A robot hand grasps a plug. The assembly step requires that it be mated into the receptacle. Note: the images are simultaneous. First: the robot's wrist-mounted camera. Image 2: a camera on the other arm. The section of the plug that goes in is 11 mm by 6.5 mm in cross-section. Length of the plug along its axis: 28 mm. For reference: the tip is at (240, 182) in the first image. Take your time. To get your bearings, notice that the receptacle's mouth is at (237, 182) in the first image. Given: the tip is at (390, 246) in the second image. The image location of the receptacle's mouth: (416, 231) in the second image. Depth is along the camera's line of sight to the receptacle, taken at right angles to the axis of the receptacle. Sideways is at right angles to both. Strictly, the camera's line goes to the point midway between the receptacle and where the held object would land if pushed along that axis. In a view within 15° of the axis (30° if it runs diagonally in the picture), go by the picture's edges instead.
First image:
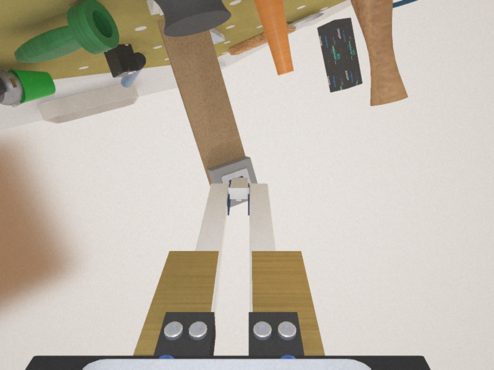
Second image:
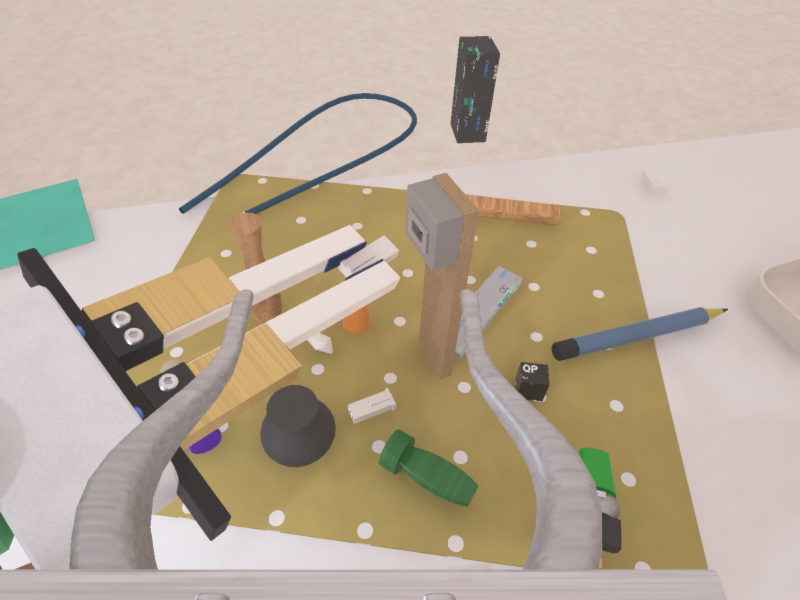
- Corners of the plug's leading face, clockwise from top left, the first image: (231, 177), (248, 177), (248, 186), (232, 186)
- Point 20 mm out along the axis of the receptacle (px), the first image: (245, 187)
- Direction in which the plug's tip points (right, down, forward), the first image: [0.00, -0.25, 0.97]
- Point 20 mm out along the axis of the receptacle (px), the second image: (379, 242)
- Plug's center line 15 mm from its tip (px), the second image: (367, 260)
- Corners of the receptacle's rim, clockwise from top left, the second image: (412, 218), (422, 233), (421, 243), (411, 229)
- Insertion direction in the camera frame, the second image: [0.91, -0.30, 0.29]
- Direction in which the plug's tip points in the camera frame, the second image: [0.72, -0.52, 0.47]
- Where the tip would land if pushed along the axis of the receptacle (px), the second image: (417, 237)
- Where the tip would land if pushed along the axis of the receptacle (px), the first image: (234, 178)

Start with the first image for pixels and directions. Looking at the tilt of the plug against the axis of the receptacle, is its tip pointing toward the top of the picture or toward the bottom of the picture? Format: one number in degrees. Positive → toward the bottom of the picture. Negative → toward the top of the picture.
-14

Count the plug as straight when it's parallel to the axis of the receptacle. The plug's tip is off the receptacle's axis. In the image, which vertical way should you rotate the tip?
Down

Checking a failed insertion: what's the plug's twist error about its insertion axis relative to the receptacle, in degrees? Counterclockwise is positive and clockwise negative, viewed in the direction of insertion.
-16°

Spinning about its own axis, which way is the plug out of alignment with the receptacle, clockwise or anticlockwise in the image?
It's out clockwise.

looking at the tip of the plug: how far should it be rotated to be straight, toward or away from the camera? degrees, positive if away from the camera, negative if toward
-13°

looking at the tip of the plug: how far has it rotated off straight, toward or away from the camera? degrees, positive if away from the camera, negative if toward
+13°

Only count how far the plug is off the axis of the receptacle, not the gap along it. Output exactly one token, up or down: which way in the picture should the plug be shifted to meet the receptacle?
down

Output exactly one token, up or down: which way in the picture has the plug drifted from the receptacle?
up

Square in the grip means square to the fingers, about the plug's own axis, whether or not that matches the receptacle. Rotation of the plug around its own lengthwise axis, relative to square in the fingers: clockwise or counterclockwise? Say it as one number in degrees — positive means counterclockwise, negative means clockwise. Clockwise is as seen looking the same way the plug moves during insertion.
0

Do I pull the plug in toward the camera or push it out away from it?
Push it out away from the camera, 3 mm.
